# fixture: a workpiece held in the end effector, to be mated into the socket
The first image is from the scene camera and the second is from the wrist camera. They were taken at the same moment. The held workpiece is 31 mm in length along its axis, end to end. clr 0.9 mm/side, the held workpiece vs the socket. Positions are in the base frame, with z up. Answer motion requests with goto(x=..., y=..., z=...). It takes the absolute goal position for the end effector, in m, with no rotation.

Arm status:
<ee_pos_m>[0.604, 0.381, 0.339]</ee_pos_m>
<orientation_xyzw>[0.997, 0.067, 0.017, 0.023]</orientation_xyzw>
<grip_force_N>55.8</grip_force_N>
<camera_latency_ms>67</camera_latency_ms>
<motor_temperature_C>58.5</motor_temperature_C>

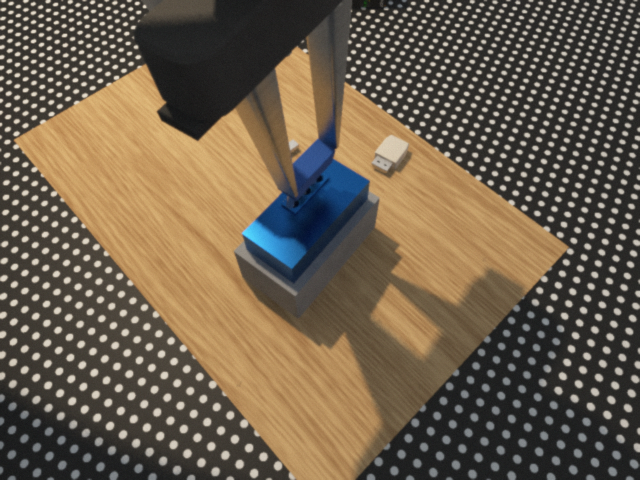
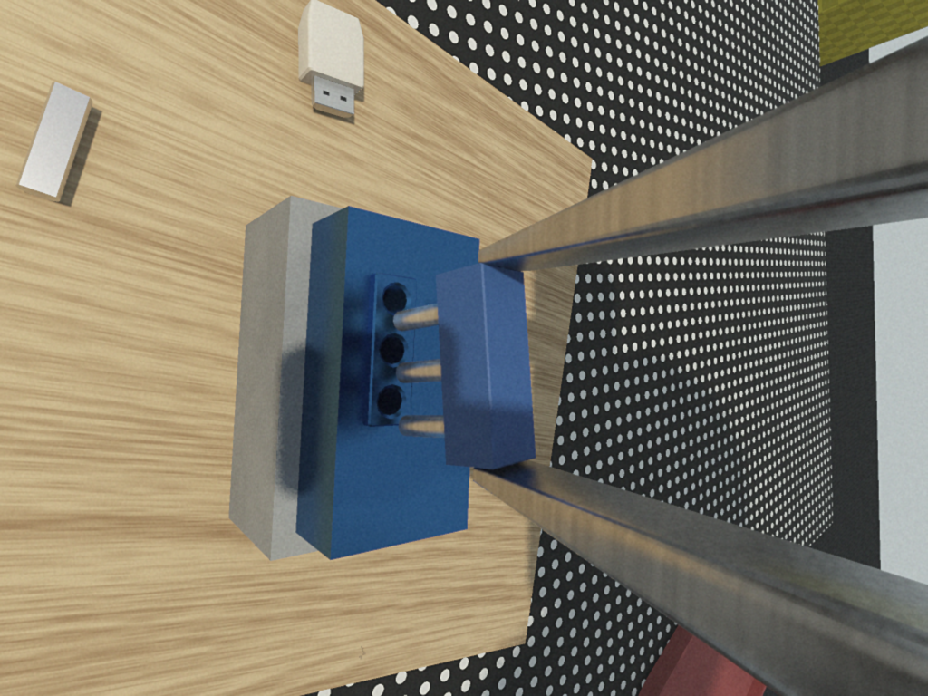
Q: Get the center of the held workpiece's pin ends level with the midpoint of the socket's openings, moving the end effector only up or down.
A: goto(x=0.604, y=0.381, z=0.336)

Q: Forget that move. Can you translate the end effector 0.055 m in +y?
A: goto(x=0.604, y=0.436, z=0.339)
